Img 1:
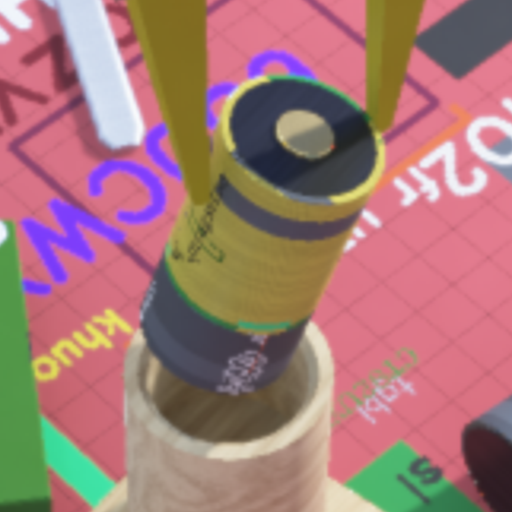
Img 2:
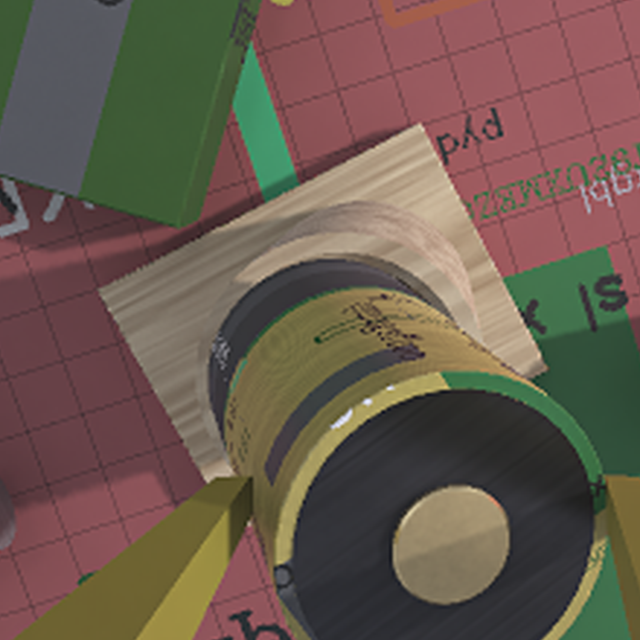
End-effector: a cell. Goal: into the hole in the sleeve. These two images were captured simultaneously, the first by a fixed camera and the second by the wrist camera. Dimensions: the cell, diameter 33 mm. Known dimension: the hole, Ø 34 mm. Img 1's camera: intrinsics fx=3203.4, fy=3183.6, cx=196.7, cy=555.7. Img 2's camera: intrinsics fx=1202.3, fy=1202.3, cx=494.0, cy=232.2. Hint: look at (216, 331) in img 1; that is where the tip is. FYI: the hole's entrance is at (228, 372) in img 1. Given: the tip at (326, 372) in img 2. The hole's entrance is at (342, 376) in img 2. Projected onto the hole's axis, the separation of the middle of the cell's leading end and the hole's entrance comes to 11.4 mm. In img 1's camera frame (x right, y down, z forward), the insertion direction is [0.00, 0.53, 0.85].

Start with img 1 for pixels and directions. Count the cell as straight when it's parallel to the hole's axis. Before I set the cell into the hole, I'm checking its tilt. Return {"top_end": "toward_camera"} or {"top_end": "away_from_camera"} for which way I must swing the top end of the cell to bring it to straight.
{"top_end": "toward_camera"}
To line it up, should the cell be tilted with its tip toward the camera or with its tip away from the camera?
Tilt it 4° with its tip away from the camera.
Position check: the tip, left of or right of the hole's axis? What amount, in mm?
Left, 3 mm
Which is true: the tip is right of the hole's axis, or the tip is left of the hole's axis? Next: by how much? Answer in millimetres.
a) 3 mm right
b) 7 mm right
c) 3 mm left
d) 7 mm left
c
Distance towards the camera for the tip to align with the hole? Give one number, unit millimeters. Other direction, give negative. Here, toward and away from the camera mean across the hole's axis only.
2
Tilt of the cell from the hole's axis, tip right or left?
Left
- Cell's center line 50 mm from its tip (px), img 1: (287, 174)
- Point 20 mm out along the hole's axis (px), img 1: (229, 315)
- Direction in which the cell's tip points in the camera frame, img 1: [-0.27, 0.56, 0.79]
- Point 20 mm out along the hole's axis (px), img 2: (331, 409)
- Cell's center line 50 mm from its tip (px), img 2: (419, 499)
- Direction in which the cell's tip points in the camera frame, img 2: [-0.32, -0.15, 0.93]
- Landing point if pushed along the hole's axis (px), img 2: (332, 356)
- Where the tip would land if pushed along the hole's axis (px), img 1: (215, 363)
